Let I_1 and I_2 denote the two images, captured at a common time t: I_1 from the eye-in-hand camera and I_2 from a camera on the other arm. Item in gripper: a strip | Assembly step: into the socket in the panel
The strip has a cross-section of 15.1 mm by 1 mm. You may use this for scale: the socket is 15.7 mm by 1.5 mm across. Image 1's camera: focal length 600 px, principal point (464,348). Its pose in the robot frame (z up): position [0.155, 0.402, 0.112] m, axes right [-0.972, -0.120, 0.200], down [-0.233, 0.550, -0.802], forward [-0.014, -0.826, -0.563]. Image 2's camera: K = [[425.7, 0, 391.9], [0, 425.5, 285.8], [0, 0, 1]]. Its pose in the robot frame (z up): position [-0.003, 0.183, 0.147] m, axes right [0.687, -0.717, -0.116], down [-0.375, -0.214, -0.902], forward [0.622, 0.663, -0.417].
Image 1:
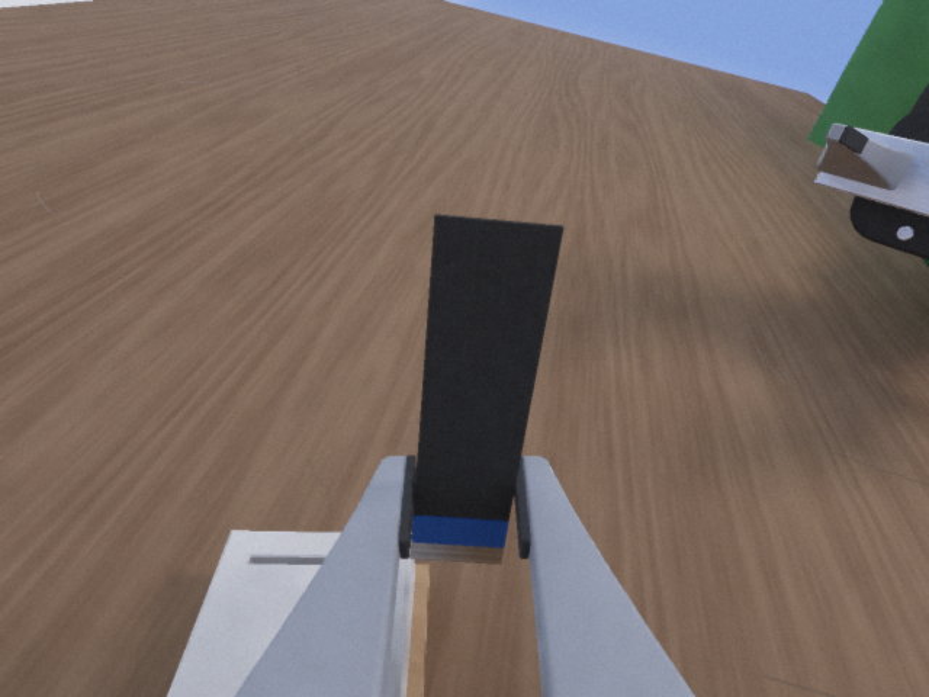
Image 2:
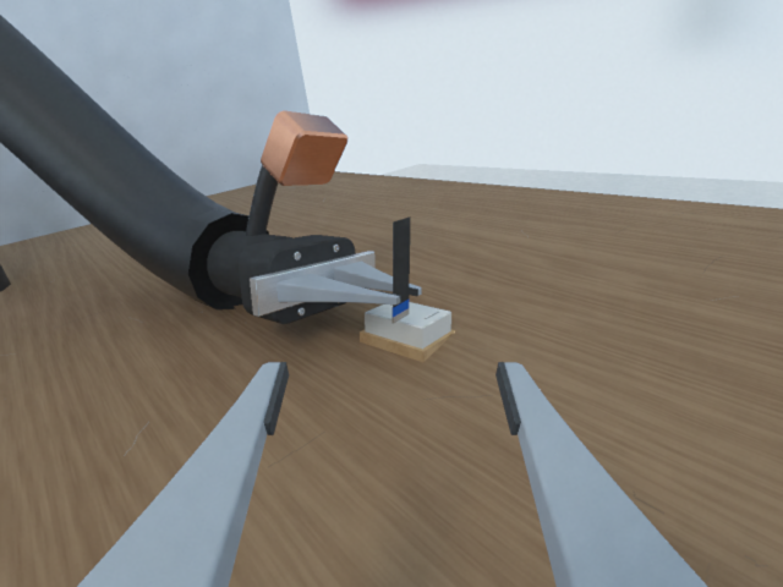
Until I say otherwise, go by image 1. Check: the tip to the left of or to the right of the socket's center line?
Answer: Right
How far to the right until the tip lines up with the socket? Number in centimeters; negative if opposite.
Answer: -2.7
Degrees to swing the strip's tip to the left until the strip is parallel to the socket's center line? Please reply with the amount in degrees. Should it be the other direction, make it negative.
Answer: -5
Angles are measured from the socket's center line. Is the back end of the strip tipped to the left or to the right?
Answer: right
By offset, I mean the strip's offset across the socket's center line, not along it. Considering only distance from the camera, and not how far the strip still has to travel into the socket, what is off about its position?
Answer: It is too close to the camera
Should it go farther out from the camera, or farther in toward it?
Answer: Farther out from the camera, 9 mm.
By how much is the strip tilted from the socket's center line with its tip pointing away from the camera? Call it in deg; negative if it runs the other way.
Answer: -3
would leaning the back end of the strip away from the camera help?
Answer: no
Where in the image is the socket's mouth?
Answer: (293,559)
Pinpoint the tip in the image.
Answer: (455,559)
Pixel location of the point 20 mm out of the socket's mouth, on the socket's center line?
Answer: (275,481)
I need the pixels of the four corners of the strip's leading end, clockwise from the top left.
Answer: (410,554), (500,559), (501,564), (410,559)
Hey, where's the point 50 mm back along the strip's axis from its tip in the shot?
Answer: (490,287)
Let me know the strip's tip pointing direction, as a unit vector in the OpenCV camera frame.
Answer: [-0.09, 0.85, 0.51]
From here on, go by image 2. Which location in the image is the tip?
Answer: (400,318)
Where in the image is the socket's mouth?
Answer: (432,315)
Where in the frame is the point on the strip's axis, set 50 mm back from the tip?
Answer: (401,235)
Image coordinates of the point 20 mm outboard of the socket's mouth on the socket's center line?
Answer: (432,284)
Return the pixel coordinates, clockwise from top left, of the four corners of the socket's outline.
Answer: (424,318), (437,311), (439,311), (426,319)
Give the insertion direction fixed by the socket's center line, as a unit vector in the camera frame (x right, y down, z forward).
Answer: [0.01, 0.96, 0.29]
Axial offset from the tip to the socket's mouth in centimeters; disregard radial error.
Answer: 0.6 cm
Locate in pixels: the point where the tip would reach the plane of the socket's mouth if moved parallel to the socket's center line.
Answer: (400,327)
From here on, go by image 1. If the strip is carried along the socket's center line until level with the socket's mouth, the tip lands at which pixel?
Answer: (455,579)
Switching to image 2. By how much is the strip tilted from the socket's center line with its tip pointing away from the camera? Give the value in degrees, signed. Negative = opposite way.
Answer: 6
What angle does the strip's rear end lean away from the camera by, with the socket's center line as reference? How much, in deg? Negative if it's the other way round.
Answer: -6
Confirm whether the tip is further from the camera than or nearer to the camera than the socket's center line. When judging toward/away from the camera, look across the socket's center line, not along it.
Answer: Nearer
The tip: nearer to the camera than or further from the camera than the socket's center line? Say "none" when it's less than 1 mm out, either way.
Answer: Nearer
